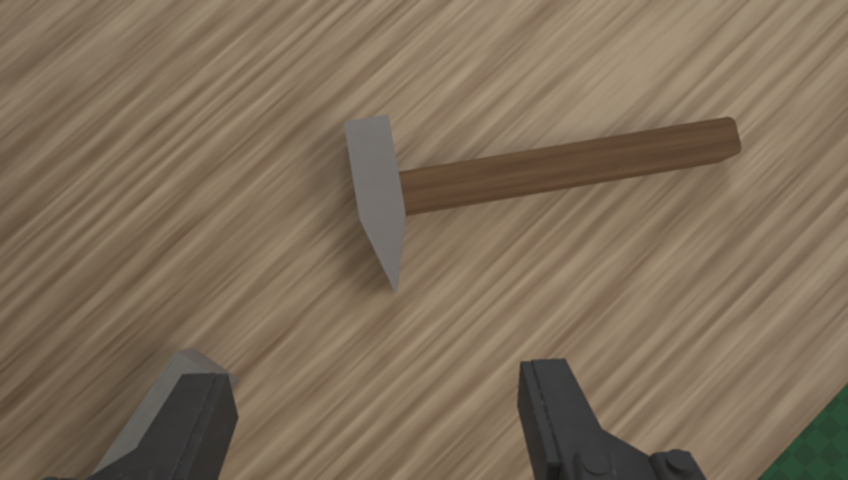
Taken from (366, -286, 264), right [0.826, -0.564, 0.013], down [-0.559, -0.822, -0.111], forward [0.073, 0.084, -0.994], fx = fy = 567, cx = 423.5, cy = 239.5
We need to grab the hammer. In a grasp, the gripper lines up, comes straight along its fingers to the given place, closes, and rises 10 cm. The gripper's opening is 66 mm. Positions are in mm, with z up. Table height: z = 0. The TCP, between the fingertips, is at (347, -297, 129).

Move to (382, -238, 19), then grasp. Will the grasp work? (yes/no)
yes
